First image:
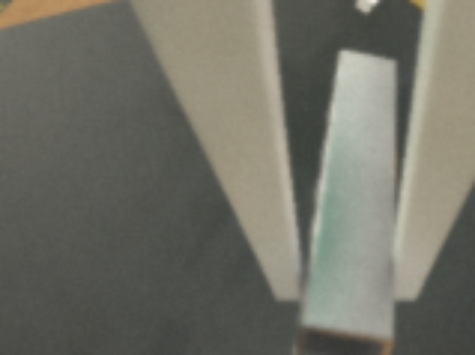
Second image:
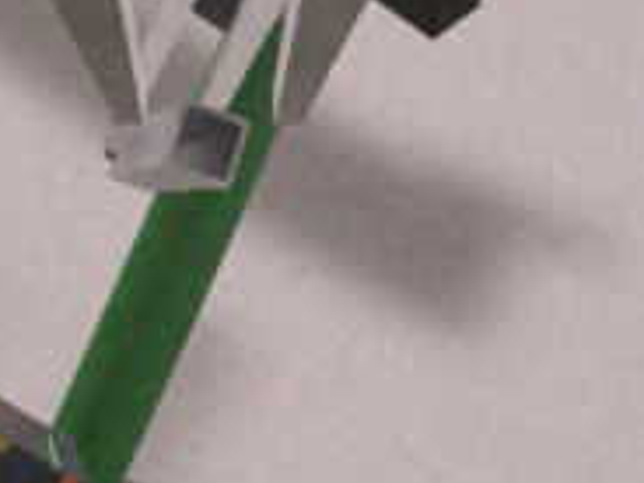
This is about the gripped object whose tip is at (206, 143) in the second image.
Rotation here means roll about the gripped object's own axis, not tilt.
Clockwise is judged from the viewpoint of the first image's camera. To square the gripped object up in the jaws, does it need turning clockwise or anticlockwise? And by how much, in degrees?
anticlockwise, 11°
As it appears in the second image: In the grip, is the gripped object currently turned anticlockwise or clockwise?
anticlockwise
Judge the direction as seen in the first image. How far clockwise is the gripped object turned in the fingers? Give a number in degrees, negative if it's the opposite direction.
11
